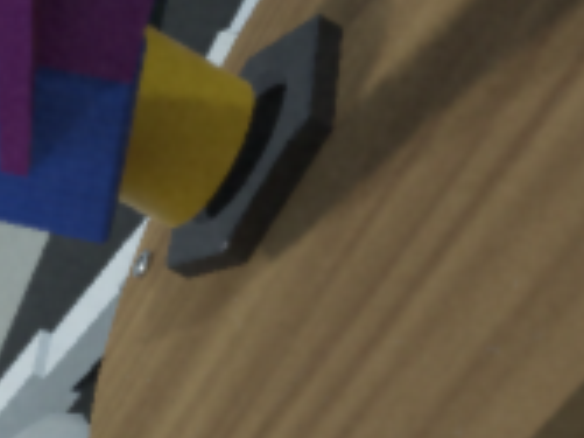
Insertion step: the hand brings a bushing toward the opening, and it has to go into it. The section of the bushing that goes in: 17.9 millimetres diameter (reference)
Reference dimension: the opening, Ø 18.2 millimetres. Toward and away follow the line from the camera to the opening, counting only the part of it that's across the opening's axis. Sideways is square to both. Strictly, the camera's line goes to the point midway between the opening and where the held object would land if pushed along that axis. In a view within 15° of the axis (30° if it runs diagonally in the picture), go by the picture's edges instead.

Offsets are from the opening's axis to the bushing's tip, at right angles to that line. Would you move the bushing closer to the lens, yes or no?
No
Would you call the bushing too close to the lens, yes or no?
Yes
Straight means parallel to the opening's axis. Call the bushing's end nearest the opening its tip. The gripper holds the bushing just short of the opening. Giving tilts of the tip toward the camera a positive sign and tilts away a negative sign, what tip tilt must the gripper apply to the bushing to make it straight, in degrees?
+3°
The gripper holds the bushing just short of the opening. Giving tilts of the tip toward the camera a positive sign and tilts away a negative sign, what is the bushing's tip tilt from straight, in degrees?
-3°
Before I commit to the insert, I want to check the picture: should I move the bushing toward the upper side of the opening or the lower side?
Move it toward the upper side in the picture.
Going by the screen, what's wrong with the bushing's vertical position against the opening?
It's low
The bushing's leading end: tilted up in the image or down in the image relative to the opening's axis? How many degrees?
Down, 1°
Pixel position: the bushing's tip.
[205, 155]
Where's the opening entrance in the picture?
[235, 147]
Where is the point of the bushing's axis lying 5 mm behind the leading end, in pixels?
[169, 135]
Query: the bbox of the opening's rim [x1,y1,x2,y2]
[196, 78, 279, 214]
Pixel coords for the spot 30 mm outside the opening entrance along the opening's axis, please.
[29, 36]
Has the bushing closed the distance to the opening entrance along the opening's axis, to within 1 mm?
No
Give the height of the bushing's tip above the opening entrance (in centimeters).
0.74 cm
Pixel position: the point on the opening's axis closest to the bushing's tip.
[187, 121]
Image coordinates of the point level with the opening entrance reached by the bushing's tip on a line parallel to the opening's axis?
[257, 182]
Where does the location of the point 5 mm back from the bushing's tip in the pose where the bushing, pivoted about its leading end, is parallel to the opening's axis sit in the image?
[168, 135]
